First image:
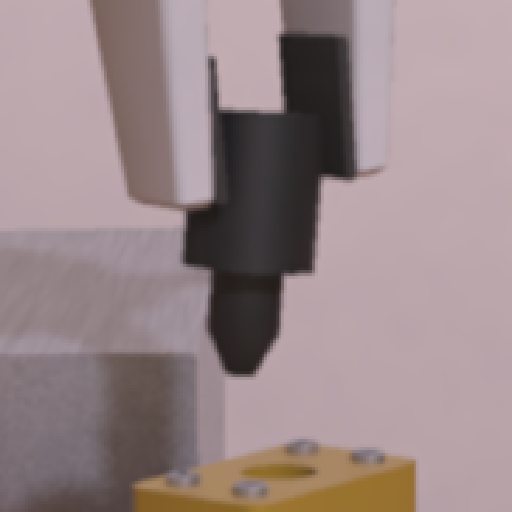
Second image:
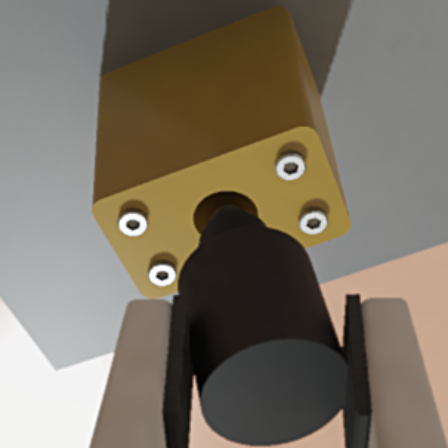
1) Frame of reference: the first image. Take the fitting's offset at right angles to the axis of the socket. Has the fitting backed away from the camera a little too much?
Yes
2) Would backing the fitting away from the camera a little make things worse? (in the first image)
Yes
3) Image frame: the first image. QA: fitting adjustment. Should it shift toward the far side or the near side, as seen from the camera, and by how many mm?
Near side, 7.8 mm
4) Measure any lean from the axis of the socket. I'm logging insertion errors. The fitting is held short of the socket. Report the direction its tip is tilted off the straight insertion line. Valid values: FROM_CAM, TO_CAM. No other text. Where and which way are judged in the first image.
TO_CAM
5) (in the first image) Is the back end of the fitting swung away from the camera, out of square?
Yes
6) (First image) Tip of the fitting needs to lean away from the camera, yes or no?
Yes
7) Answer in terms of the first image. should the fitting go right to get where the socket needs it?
yes
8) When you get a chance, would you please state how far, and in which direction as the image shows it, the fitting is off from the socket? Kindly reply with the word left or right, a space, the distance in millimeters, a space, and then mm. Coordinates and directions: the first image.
left 5.2 mm
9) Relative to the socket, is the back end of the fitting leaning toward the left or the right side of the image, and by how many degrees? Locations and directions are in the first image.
Toward the right side, 5 degrees
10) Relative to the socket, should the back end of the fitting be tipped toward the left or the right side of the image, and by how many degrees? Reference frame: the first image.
Toward the left side, 5 degrees
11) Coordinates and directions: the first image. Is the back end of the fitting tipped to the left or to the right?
right
